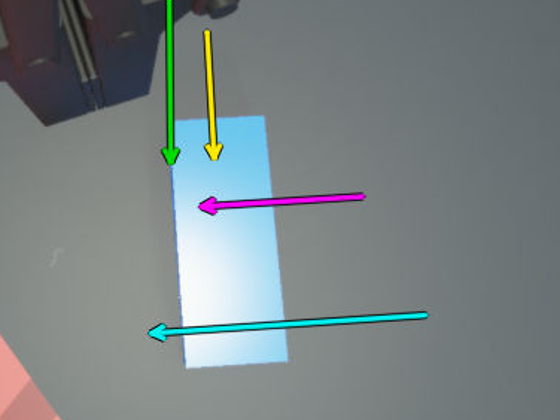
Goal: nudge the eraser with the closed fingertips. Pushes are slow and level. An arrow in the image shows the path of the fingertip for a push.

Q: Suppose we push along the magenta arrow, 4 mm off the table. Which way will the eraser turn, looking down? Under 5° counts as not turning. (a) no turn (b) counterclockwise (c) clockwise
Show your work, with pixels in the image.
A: The push goes from (362, 196) to (201, 206).
In the image, it goes mostly left.
The center of mass is at (223, 239).
The push's line passes above the center of mass.
Pushing left, above the center of mass, turns it counterclockwise.
Answer: b
